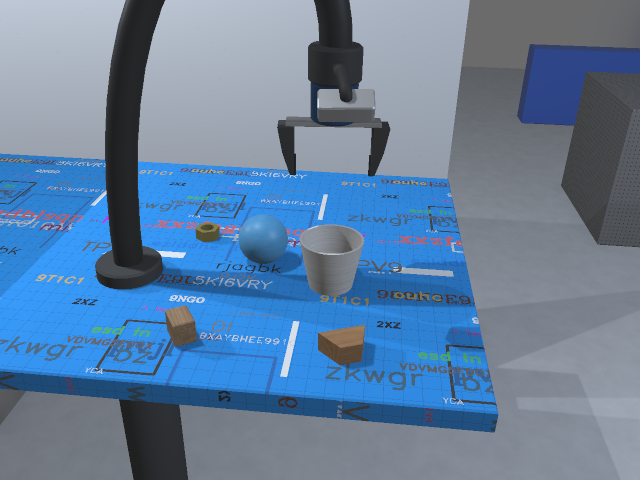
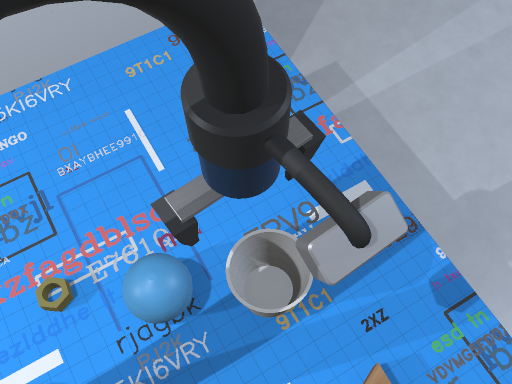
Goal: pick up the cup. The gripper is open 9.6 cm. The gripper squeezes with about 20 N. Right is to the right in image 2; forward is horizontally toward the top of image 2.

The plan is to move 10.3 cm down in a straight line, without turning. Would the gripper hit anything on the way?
No.
